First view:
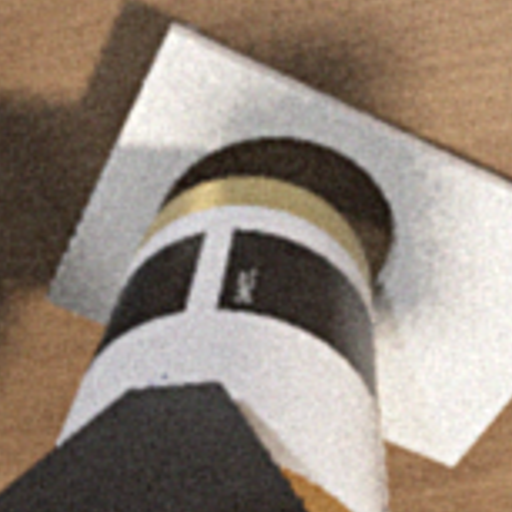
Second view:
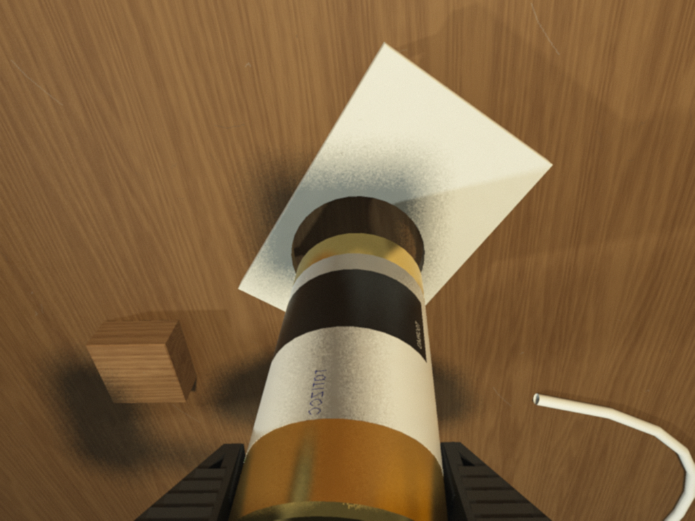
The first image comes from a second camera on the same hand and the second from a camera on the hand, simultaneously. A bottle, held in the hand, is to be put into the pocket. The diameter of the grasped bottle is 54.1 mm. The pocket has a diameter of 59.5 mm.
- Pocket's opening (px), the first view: x=274, y=246
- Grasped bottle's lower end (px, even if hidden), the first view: x=251, y=279
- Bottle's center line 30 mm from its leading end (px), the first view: x=239, y=356
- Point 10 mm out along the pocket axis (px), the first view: x=275, y=268
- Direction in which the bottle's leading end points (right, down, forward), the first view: [0.11, -0.43, 0.90]
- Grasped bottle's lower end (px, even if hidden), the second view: x=358, y=284
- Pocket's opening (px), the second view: x=357, y=258
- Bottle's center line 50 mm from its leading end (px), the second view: x=351, y=375
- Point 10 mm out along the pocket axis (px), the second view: x=357, y=270
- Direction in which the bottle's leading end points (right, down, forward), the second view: [0.06, -0.59, 0.81]
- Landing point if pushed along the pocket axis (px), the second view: x=359, y=268
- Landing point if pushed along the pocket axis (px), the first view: x=252, y=250
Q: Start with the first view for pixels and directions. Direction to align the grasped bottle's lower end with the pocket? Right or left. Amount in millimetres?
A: Right, 5.4 mm
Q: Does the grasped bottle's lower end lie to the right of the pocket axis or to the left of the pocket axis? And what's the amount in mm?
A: Left, 5.4 mm
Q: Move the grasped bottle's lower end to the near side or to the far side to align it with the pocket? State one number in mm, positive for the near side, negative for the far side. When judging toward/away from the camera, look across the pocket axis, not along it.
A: 1.1
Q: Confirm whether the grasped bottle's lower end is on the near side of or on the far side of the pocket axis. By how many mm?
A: Far side, 1.1 mm
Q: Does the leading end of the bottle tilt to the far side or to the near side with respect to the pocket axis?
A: Far side
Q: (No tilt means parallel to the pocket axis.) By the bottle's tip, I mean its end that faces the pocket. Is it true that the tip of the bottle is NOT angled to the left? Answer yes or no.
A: yes
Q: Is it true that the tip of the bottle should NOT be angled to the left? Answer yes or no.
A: no
